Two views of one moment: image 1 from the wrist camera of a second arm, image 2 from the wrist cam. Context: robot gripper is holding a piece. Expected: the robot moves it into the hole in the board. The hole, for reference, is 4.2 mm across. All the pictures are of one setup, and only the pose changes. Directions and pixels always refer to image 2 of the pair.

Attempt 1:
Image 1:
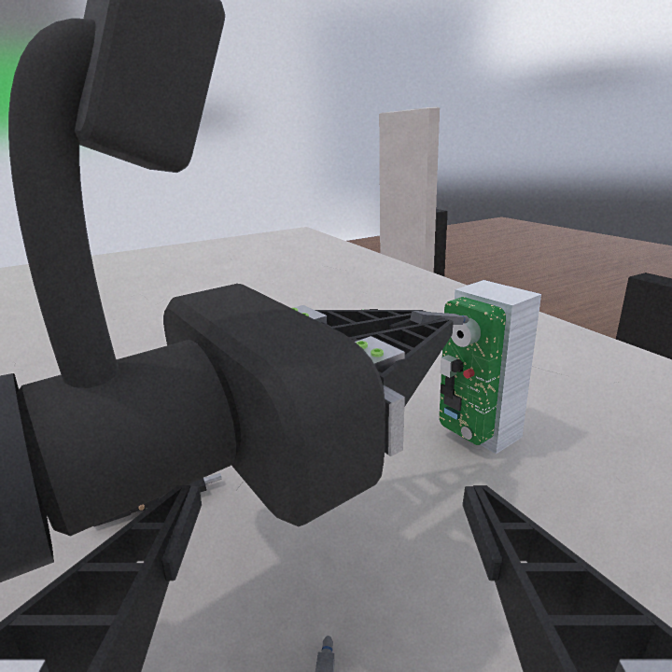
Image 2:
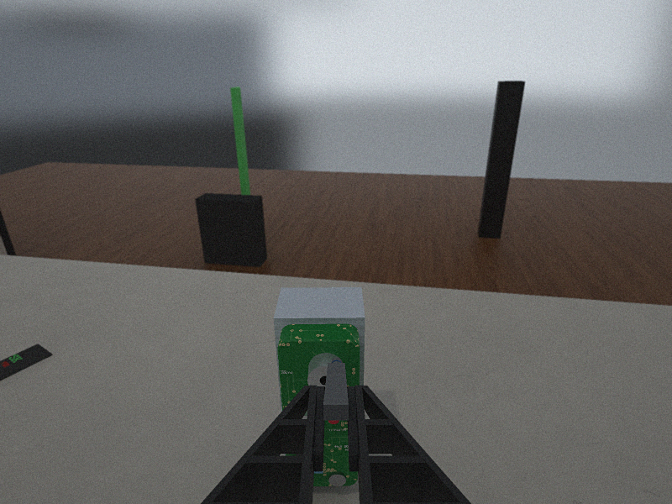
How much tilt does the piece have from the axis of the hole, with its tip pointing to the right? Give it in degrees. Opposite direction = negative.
1
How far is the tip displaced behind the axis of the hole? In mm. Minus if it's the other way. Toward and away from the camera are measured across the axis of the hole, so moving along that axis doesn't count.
-9
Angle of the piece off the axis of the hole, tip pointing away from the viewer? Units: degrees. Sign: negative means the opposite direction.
17
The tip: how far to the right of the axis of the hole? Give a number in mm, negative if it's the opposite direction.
4
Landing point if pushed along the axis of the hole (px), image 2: (336, 359)

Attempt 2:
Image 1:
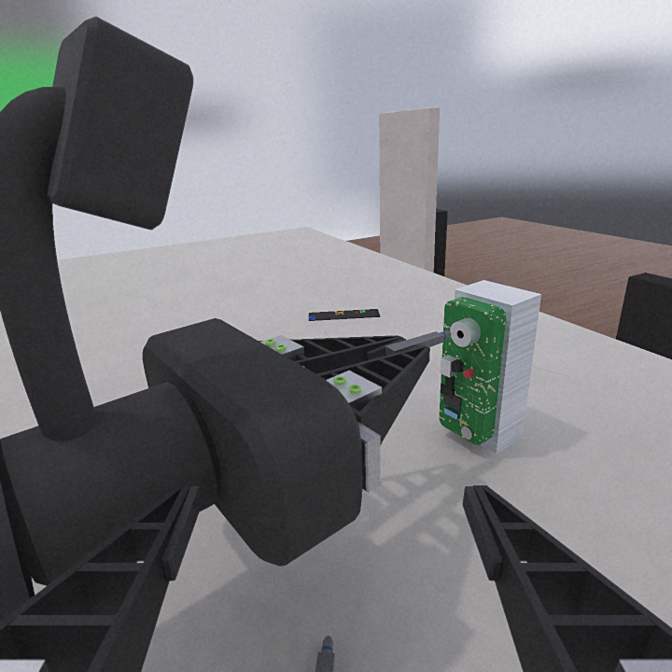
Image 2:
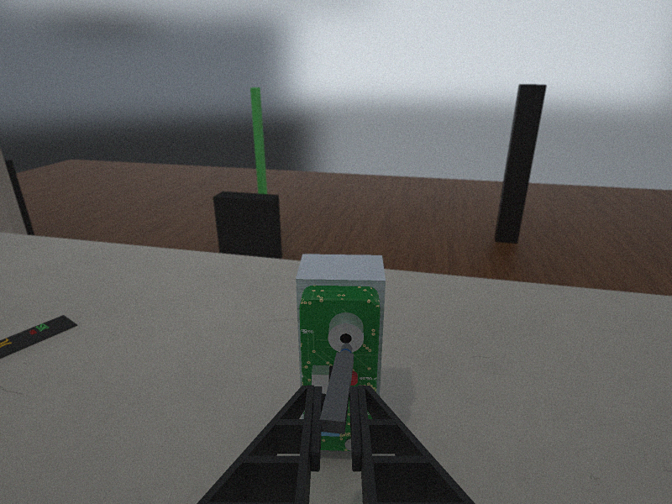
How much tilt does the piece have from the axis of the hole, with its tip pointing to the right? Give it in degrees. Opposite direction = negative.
5
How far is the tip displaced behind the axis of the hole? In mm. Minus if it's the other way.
-3
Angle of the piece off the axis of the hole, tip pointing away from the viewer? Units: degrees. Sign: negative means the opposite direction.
0
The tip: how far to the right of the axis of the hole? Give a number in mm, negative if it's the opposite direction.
1
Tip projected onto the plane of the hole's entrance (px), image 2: (347, 331)

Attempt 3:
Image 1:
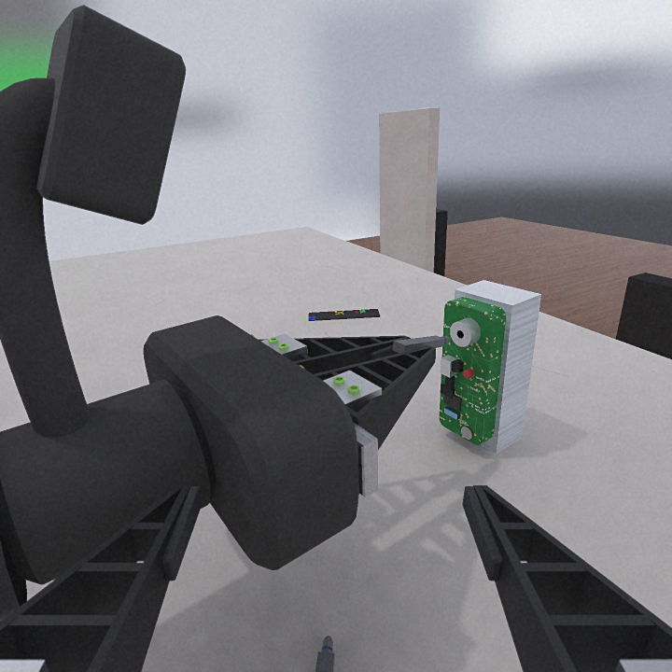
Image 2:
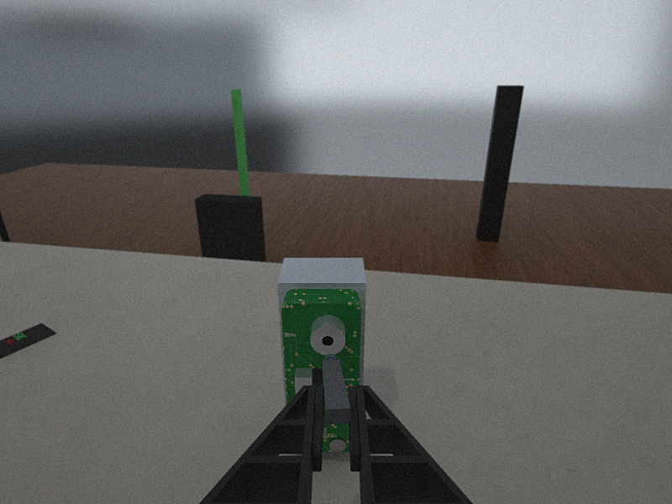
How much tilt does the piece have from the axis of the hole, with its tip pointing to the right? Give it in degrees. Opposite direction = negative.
-4
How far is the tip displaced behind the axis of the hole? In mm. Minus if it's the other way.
0
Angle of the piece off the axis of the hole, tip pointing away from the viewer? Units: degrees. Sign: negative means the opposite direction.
12
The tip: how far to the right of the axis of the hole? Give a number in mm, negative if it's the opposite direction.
1
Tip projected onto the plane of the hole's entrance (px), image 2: (330, 339)

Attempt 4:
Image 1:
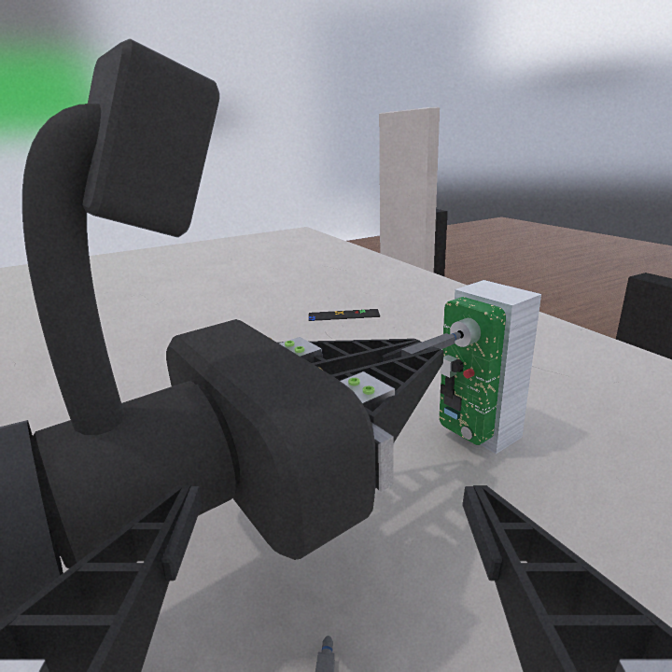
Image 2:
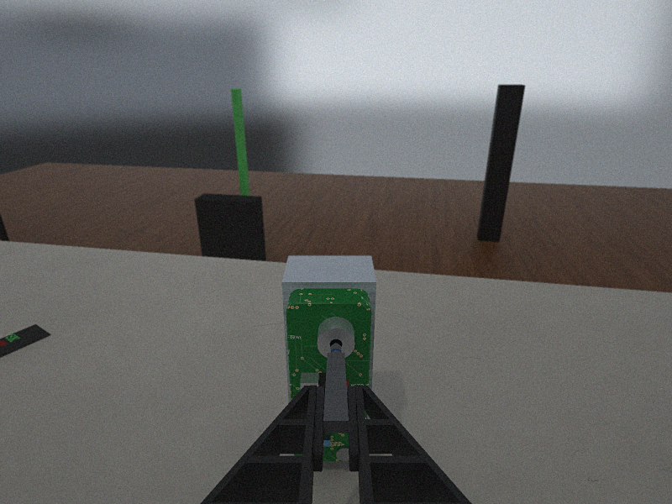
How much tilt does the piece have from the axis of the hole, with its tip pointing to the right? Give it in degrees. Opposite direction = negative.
0
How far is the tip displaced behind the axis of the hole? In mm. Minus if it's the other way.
0
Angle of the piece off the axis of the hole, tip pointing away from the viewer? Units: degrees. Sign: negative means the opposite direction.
0
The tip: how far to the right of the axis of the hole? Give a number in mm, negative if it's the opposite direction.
0
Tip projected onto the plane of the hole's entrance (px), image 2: (336, 344)

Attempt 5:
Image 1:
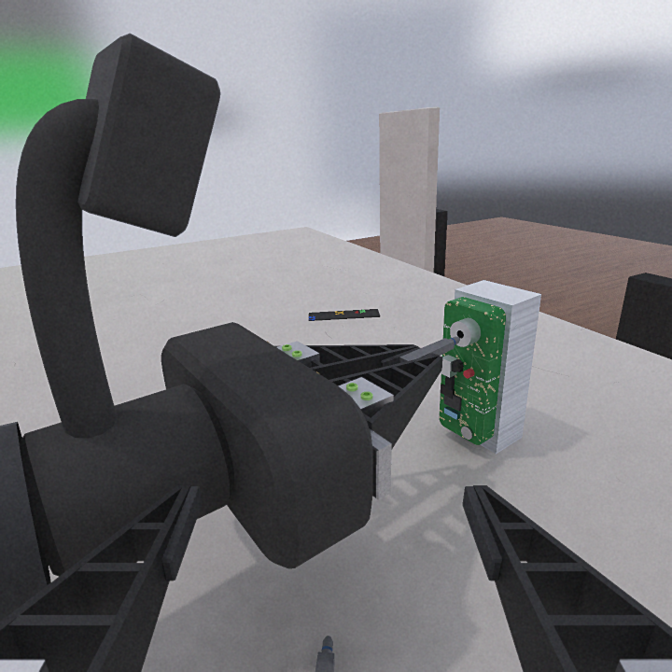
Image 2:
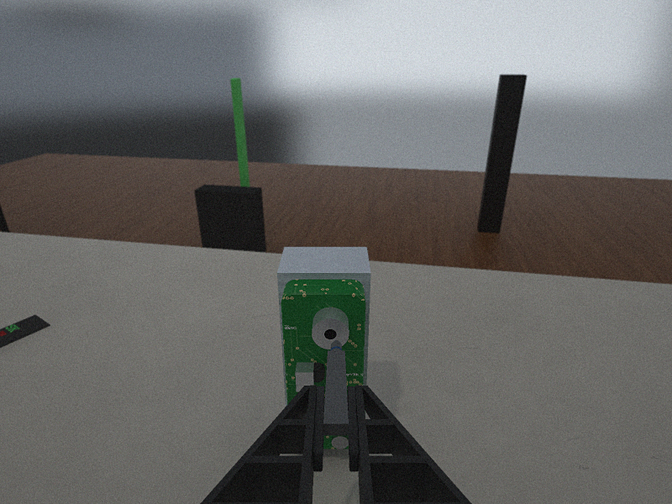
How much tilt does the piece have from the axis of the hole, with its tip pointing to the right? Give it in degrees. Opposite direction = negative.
0
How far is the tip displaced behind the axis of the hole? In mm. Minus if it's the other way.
1
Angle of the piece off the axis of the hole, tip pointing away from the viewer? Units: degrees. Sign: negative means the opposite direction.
-2
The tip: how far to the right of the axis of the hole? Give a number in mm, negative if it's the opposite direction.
2
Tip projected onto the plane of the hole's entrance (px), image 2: (336, 336)

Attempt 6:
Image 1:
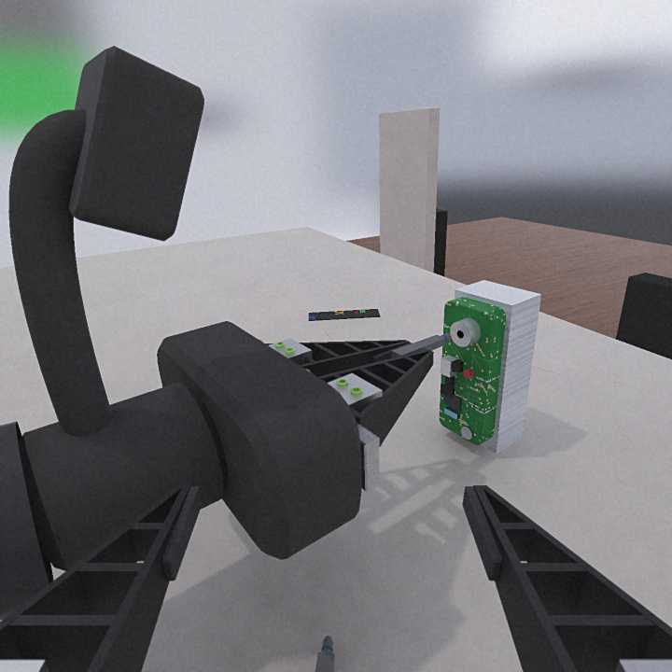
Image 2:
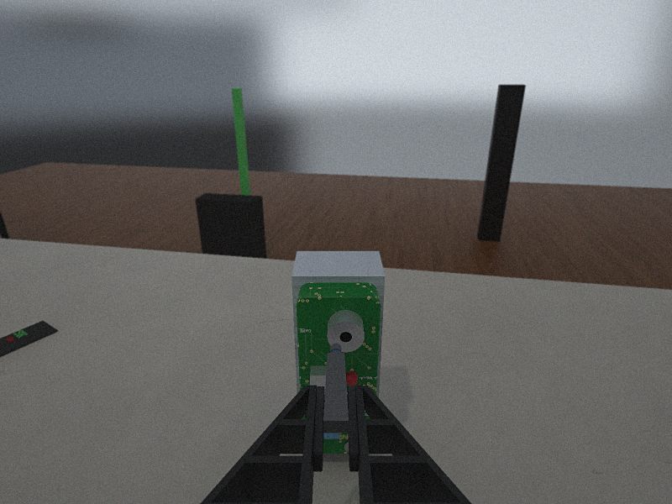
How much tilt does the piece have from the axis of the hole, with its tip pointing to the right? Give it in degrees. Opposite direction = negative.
0
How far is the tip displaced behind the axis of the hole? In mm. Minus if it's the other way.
1
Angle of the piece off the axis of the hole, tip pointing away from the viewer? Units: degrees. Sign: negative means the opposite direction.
0
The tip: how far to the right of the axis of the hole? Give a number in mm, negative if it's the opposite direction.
-3
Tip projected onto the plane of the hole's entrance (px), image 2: (335, 339)
